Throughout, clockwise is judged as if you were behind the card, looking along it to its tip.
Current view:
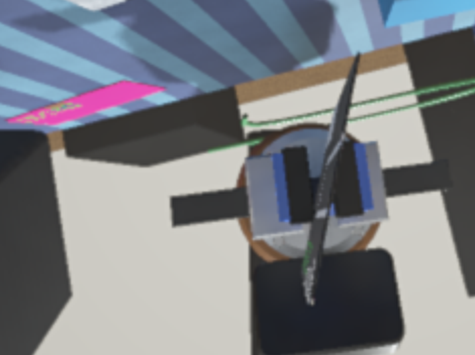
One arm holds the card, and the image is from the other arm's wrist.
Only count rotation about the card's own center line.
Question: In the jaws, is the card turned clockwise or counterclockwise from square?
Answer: counterclockwise
